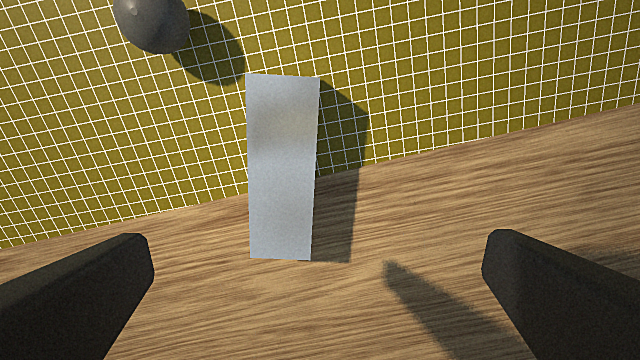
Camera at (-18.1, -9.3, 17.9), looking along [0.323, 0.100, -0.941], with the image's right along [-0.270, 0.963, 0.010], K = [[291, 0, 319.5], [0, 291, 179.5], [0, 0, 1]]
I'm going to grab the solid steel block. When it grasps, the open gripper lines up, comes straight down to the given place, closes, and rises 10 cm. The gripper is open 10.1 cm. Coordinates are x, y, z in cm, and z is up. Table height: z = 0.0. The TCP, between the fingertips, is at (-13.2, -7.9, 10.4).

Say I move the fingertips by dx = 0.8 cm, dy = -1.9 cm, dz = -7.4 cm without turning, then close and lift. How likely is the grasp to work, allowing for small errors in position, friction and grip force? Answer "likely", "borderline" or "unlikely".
borderline

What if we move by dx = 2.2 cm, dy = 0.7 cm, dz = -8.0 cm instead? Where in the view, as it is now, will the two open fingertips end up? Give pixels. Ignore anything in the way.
(233, 209) and (404, 207)

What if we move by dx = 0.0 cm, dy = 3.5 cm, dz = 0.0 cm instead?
(263, 280) and (583, 277)

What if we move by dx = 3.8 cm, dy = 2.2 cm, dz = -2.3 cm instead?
(225, 309) and (462, 306)
